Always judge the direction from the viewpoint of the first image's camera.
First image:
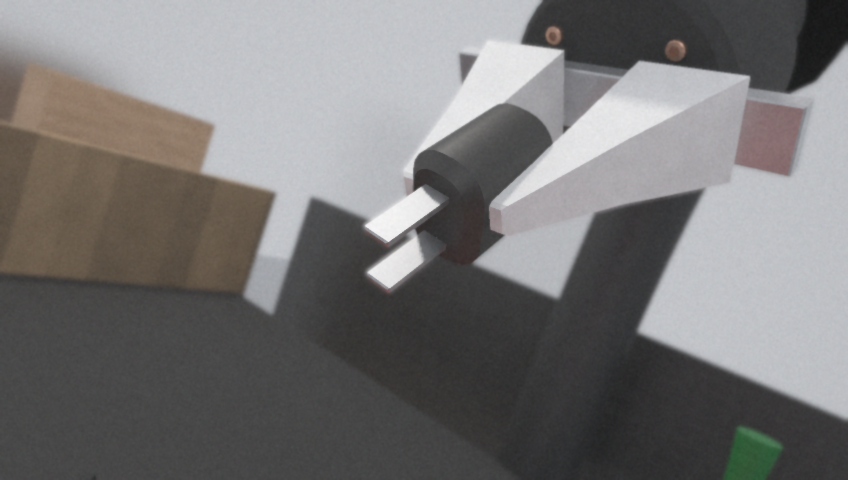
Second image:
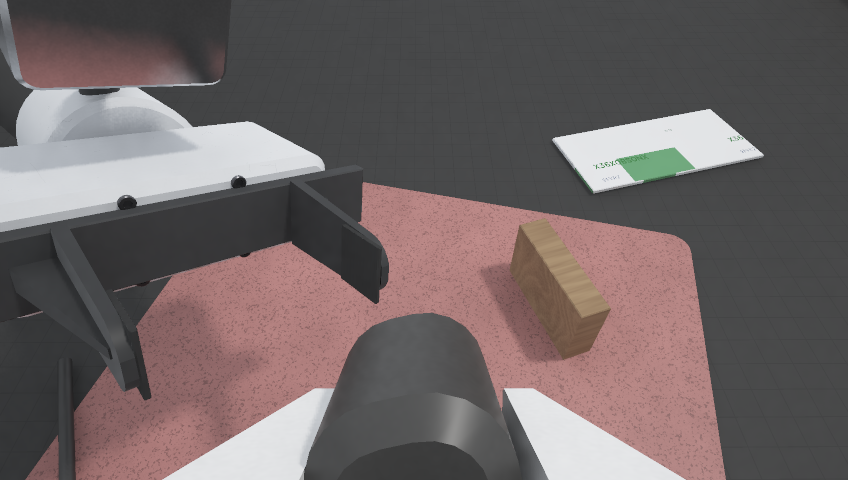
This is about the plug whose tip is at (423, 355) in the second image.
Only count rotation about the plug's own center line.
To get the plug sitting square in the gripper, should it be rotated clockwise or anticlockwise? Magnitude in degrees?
13° anticlockwise
